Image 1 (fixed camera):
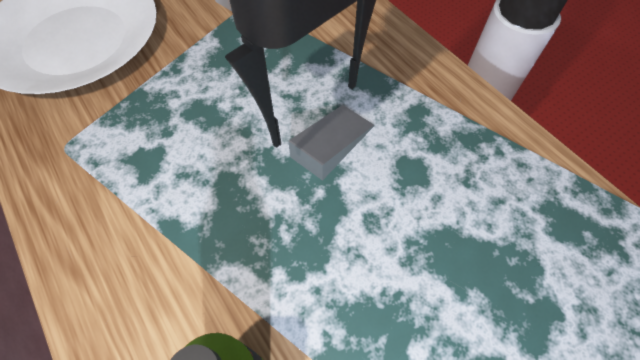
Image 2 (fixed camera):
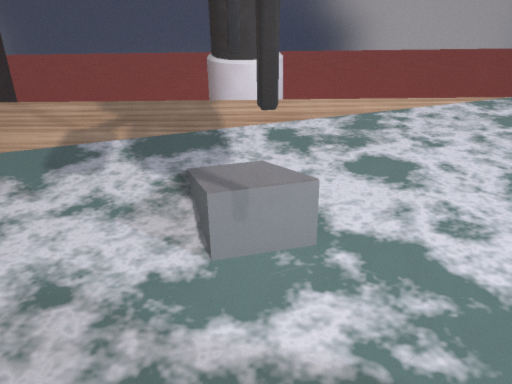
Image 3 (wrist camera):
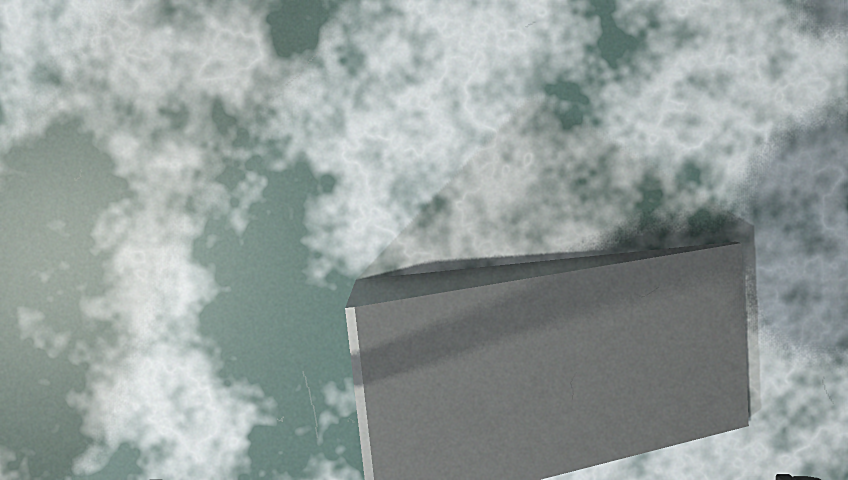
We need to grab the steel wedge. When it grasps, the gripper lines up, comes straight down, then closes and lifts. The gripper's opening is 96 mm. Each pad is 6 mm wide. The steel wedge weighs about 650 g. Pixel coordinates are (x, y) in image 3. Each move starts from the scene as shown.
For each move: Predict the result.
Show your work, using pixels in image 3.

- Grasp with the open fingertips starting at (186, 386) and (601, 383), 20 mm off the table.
Way in: clear.
The fingers overlap it by 13 mm from their tips.
They meet a corner or a slope.
That's too steep for friction to hold.
Answer: It slips out of the fingers as they lift.

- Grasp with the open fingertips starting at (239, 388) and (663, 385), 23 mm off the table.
Way in: clear.
The fingers overlap it by 9 mm from their tips.
They meet a corner or a slope.
That's too steep for friction to hold.
Answer: It slips out of the fingers as they lift.
